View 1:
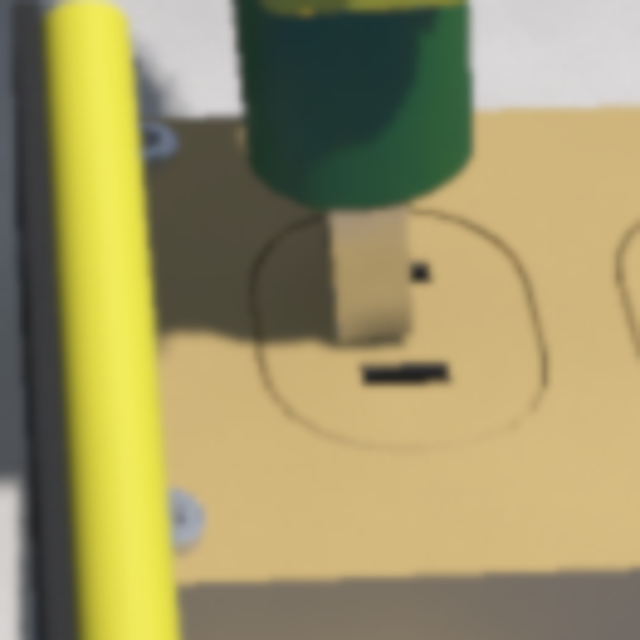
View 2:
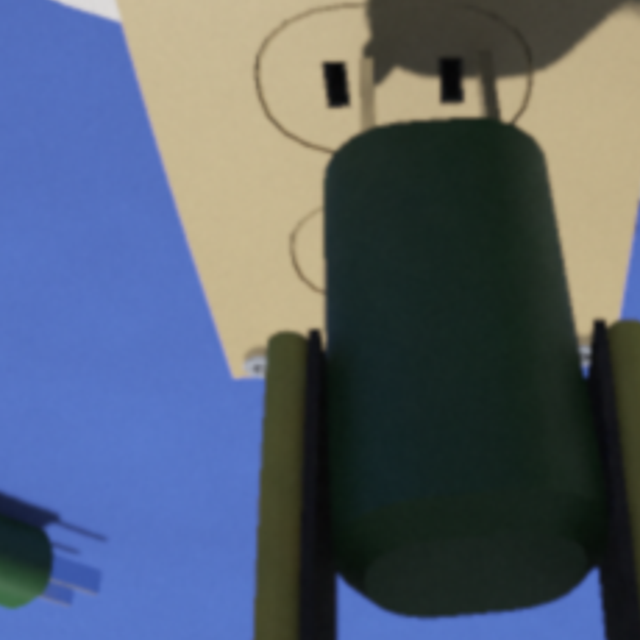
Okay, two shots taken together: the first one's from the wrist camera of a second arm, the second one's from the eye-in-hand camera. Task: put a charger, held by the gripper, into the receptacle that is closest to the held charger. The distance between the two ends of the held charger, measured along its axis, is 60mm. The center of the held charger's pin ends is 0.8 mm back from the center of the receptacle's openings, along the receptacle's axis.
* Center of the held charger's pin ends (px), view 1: (367, 288)
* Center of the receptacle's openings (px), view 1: (396, 322)
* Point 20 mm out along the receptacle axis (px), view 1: (409, 140)
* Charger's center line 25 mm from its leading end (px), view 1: (351, 50)
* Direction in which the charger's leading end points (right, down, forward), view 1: [0.09, 0.85, 0.52]
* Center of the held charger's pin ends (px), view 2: (425, 73)
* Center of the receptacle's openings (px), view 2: (393, 82)
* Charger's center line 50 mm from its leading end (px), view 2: (464, 472)
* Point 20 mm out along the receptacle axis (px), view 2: (392, 228)
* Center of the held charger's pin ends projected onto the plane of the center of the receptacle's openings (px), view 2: (425, 68)
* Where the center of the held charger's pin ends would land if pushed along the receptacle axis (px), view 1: (367, 295)

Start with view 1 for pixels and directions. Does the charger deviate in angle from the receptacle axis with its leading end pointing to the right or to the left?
Right

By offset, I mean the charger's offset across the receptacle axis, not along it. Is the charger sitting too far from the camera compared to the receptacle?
Yes

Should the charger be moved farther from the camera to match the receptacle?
No

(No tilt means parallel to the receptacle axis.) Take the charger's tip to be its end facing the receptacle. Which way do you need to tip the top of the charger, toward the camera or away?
toward
